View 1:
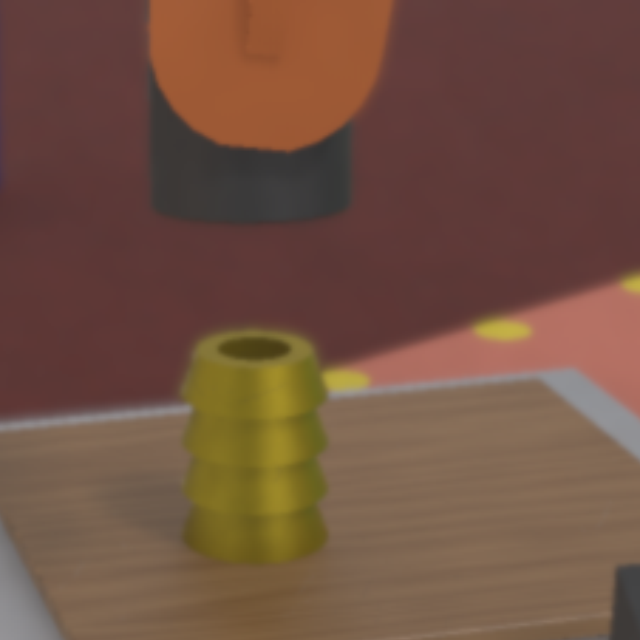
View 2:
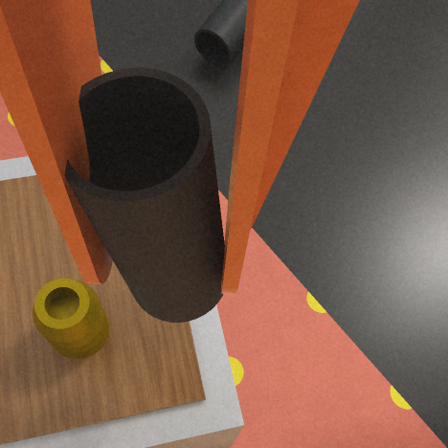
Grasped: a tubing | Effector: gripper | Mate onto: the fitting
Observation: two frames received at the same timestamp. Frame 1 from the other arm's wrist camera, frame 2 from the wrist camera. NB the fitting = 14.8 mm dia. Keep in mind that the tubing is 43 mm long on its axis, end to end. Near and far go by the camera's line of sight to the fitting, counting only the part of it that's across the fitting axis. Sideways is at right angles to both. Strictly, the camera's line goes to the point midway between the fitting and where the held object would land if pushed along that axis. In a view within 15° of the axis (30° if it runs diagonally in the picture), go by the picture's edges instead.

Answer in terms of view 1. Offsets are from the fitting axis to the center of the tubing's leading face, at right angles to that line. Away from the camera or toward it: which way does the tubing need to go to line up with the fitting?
away

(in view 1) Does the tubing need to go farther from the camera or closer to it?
Farther from the camera, by 26 mm.

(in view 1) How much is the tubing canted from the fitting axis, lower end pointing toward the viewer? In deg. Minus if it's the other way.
6

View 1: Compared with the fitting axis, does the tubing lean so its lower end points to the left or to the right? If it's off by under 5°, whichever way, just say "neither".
neither
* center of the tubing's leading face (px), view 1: (251, 207)
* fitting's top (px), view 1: (254, 348)
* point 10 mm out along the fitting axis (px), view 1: (254, 251)
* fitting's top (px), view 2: (62, 303)
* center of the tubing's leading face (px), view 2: (179, 276)
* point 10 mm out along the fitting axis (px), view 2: (51, 286)
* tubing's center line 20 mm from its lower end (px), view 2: (162, 225)
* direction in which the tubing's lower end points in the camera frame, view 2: [0.03, 0.36, 0.93]
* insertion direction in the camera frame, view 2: [-0.07, 0.36, 0.93]
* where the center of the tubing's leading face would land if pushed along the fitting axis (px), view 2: (181, 314)
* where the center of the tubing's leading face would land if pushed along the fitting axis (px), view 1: (251, 440)

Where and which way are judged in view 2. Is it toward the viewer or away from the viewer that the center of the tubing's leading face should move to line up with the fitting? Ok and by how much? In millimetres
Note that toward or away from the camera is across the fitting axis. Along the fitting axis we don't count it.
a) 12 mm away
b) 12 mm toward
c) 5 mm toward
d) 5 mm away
a

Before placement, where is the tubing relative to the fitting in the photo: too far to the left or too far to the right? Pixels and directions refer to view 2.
It's too far to the right.

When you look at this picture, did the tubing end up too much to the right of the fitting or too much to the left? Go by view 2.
right
